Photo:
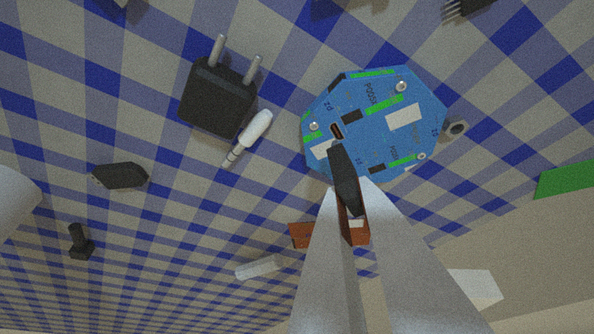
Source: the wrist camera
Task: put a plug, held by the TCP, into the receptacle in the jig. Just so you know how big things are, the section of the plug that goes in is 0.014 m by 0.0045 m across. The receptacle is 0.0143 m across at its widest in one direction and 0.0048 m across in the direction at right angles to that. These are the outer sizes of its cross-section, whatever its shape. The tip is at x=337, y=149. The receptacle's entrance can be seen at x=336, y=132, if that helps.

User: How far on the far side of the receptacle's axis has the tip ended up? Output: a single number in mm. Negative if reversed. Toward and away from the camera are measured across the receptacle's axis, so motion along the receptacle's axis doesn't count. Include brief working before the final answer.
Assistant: Tip at x=337, y=149, receptacle at x=336, y=132
Gap along the axis ≈ 20.5 mm
Pushed straight in, it lands at x=334, y=128
Its miss has a component of 4.5 px toward the camera
Scale that way ≈ 1.27 px/mm
Offset = 4.5 / 1.27 = 3.5 mm
Answer: -3.5

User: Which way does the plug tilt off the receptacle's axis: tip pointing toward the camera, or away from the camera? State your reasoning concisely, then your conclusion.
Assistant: Tip at x=337, y=149
30 mm back along its center line: x=349, y=185
If it were straight, that would be at x=345, y=190
The difference has a component of 3.6 px toward the camera
At about 1.33 px/mm, that's 3.6 / 1.33 = 2.7 mm
Its rear end leans asin(2.7 / 30) = 5° that way, so its tip points away from the camera
Answer: away

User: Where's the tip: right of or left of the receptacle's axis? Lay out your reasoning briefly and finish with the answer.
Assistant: Tip at x=337, y=149, receptacle at x=336, y=132
Gap along the axis ≈ 20.5 mm
Pushed straight in, it lands at x=334, y=128
Its miss has a component of 1.6 px left
Scale that way ≈ 1.61 px/mm
Offset = 1.6 / 1.61 = 1.0 mm
Answer: left

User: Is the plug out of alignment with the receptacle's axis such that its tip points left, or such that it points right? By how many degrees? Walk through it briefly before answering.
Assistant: Tip at x=337, y=149
30 mm back along its center line: x=349, y=185
If it were straight, that would be at x=345, y=190
The difference has a component of 4.5 px right
At about 2.13 px/mm, that's 4.5 / 2.13 = 2.1 mm
Its rear end leans asin(2.1 / 30) = 4° that way, so its tip points left
Answer: left, 4 degrees
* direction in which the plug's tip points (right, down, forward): [-0.05, -0.63, 0.78]
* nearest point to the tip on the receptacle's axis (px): x=340, y=153
